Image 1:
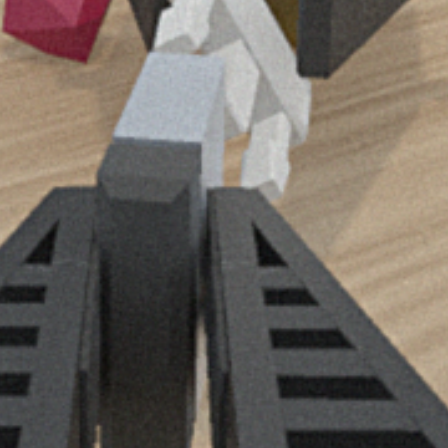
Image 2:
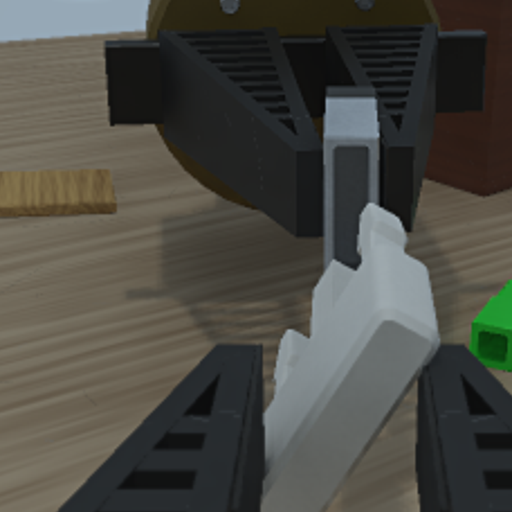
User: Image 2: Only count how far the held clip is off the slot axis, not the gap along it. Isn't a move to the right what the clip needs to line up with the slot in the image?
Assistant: Yes
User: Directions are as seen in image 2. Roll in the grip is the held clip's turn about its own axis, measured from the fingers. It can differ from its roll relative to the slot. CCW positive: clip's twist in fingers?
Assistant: -30°
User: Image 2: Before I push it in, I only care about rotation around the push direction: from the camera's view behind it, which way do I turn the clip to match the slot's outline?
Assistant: Counterclockwise
